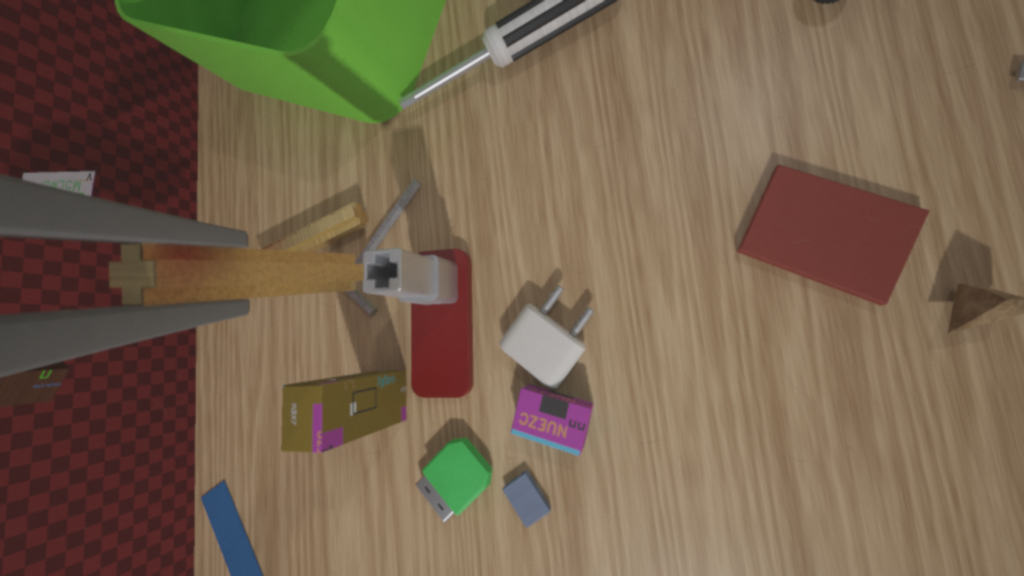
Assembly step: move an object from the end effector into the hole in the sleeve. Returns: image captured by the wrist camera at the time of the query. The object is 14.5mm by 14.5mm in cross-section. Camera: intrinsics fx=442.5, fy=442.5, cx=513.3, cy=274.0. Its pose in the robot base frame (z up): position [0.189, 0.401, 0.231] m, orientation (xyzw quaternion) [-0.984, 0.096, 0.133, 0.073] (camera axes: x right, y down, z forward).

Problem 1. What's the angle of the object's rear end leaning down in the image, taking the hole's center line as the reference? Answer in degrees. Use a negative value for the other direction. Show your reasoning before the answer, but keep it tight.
Tip at [348, 272]
50 mm back along its center line: [242, 273]
If it were straight, that would be at [241, 251]
The difference has a component of 21.1 px down in the image
At about 3.42 px/mm, that's 21.1 / 3.42 = 6.2 mm
Its rear end leans asin(6.2 / 50) = 7° that way, so its tip points up in the image
So: 7
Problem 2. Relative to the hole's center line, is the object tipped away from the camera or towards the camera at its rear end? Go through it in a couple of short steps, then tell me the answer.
If it were straight, the object would be seen about 37° from end-on
It's seen about 36° from end-on
Its rear end leans 37 - 36 = 1° towards the camera, so its tip points away from the camera
So: Towards
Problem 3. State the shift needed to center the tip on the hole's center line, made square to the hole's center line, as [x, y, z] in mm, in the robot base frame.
[5.4, 1.7, 0.0]
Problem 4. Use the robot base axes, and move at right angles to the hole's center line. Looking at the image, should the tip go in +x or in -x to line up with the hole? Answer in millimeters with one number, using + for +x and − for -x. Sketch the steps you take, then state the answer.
Move down in the image ≈ -3.7 mm, along [-0.38, -0.92, 0.00]
Move away from the camera ≈ -4.3 mm, along [-0.92, 0.38, 0.00]
x: -3.7 × -0.38 + -4.3 × -0.92 = 5.4 mm
So: 5.4
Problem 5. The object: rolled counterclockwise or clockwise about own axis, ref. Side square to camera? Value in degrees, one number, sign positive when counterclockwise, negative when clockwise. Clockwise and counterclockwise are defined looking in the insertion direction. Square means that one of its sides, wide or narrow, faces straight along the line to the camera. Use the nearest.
0
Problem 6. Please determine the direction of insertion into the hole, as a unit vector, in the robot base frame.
[0.00, 0.00, -1.00]
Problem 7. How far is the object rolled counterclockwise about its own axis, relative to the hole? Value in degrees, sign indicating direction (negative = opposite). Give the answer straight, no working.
-3
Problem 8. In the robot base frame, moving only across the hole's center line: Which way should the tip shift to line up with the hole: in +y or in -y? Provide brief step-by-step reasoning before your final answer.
Move down in the image ≈ -3.7 mm, along [-0.38, -0.92, 0.00]
Move away from the camera ≈ -4.3 mm, along [-0.92, 0.38, 0.00]
y: -3.7 × -0.92 + -4.3 × 0.38 = 1.8 mm
So: +y
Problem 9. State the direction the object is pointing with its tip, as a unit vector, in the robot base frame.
[0.01, 0.13, -0.99]
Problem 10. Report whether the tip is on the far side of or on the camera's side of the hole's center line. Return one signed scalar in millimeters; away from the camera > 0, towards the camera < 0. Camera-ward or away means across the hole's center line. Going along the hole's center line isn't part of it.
4.3
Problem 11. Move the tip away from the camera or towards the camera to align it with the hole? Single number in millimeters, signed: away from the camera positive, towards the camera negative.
-4.3
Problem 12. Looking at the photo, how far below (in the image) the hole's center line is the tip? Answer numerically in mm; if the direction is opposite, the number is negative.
3.7
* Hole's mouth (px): [381, 270]
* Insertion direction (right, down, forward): [0.27, 0.12, 0.95]
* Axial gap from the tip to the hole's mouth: 15.4 mm
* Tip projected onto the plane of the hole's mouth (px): [371, 276]
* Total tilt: 7°
